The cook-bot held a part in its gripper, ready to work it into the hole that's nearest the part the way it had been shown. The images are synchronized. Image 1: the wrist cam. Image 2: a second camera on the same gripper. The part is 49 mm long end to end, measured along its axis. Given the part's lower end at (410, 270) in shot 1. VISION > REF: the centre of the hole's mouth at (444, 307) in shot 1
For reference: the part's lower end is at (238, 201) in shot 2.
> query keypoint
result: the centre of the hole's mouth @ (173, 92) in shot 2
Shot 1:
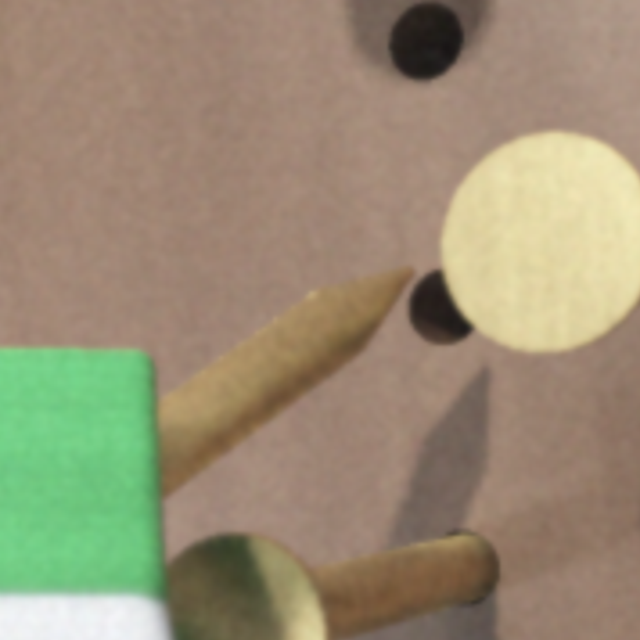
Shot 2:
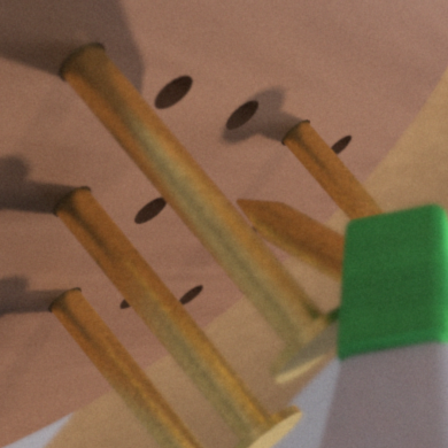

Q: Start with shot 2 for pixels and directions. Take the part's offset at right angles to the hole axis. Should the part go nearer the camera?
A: Yes

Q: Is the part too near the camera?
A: No

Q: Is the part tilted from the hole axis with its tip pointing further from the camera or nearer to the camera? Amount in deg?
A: 32.1° further

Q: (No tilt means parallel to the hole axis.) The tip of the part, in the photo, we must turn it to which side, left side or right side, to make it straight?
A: right

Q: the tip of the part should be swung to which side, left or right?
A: right
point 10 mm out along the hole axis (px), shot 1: (383, 302)
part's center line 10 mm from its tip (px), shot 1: (290, 356)
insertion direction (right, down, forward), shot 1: [0.51, -0.10, 0.86]
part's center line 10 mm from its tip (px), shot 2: (300, 236)
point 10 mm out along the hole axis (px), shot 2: (236, 166)
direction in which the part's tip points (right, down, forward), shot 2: [-0.68, -0.40, 0.62]
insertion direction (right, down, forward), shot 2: [-0.64, -0.75, 0.14]
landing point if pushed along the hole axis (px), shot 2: (163, 112)
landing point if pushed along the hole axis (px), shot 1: (483, 279)
